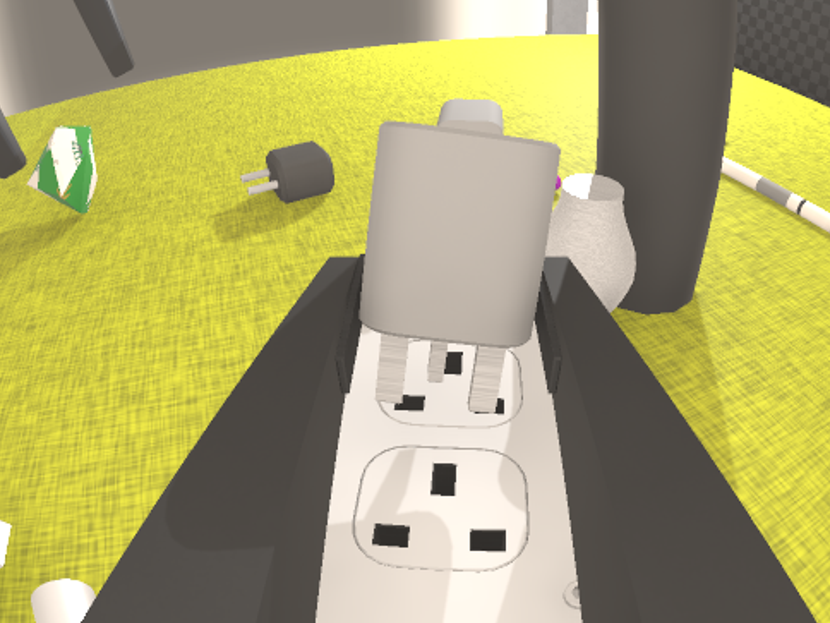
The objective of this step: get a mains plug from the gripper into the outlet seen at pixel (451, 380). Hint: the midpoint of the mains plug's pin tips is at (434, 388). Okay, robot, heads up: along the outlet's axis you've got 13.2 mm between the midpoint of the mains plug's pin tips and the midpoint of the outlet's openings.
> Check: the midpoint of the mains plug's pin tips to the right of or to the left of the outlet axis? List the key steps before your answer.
Bottom at (434, 388), outlet at (451, 380)
Gap along the axis ≈ 13.2 mm
Pushed straight in, it lands at (435, 422)
Its miss has a component of 15.8 px left
Scale that way ≈ 3.59 px/mm
Offset = 15.8 / 3.59 = 4.4 mm
Answer: left
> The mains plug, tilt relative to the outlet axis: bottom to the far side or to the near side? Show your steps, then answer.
If it were straight, the mains plug would be seen about 44° from end-on
It's seen about 66° from end-on
Its top leans 66 - 44 = 22° to the far side, so its bottom points to the near side
Answer: near side
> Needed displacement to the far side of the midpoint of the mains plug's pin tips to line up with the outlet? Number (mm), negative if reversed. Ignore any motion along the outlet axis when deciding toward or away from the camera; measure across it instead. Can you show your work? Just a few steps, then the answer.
Bottom at (434, 388), outlet at (451, 380)
Gap along the axis ≈ 13.2 mm
Pushed straight in, it lands at (435, 422)
Its miss has a component of 41.5 px to the near side
Scale that way ≈ 2.61 px/mm
Offset = 41.5 / 2.61 = 15.9 mm
Answer: 15.9
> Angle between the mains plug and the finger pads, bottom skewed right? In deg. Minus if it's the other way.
-7
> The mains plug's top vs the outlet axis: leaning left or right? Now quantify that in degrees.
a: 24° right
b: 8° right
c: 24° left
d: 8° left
b
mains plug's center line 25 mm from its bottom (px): (447, 293)
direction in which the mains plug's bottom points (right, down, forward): [-0.13, 0.97, 0.19]
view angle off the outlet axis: 45°
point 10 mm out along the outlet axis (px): (451, 355)
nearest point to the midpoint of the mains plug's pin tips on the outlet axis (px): (451, 346)
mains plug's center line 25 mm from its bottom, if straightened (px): (433, 310)
